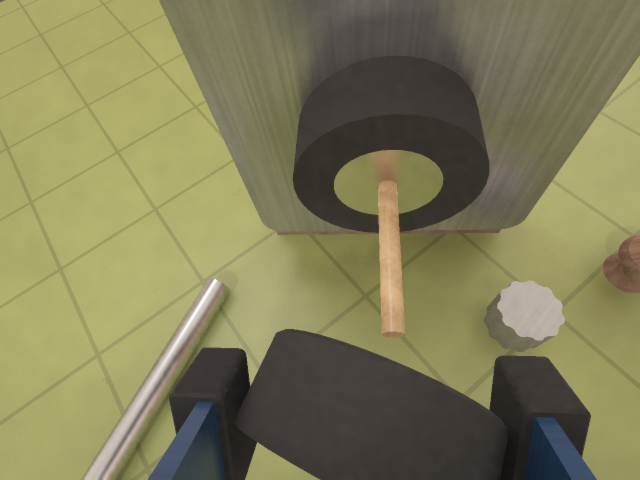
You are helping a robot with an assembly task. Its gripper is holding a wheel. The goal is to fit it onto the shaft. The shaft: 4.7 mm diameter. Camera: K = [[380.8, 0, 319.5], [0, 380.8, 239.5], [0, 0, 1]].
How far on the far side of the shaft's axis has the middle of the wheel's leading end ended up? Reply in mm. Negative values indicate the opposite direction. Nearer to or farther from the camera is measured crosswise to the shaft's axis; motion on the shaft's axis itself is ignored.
4
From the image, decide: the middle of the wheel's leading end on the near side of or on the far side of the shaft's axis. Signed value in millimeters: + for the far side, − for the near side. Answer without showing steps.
4
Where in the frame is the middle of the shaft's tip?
[393, 334]
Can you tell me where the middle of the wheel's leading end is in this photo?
[382, 380]
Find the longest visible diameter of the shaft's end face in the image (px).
23
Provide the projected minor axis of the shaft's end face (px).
6
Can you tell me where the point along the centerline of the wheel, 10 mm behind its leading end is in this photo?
[365, 430]
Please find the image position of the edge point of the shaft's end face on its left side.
[381, 334]
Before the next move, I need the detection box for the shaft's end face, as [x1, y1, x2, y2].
[381, 331, 405, 337]
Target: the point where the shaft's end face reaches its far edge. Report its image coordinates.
[393, 337]
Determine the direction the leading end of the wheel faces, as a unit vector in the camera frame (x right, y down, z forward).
[0.40, -0.83, 0.39]
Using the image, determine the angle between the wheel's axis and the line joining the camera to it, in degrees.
82
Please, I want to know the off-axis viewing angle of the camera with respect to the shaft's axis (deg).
75
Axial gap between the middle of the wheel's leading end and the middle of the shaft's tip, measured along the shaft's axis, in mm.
8 mm
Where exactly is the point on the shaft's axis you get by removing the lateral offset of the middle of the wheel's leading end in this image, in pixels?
[395, 377]
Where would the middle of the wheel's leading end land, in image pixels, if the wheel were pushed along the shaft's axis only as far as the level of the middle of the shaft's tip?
[381, 339]
